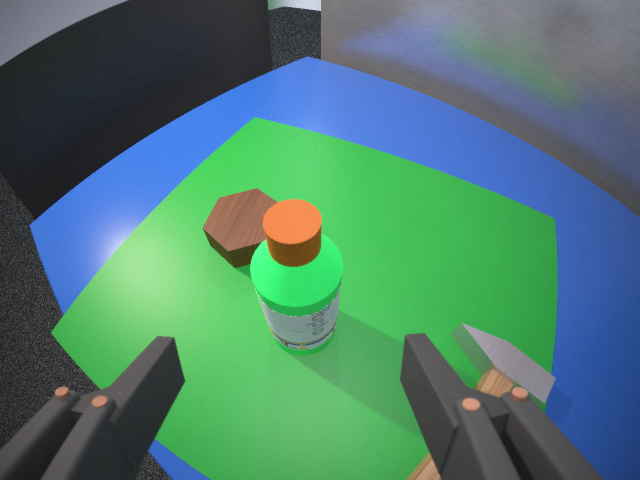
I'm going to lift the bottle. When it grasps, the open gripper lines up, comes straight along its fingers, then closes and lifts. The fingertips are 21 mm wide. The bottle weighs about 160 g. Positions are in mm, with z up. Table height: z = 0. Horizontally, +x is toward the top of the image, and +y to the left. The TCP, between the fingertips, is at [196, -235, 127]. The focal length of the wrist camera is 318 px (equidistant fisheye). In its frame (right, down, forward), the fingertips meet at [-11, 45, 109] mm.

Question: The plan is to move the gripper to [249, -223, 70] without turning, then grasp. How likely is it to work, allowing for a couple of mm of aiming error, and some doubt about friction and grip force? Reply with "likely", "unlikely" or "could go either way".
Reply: could go either way

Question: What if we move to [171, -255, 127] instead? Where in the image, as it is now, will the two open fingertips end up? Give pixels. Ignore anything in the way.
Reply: [223, 431] and [461, 417]

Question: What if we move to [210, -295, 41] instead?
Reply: [329, 380] and [455, 368]
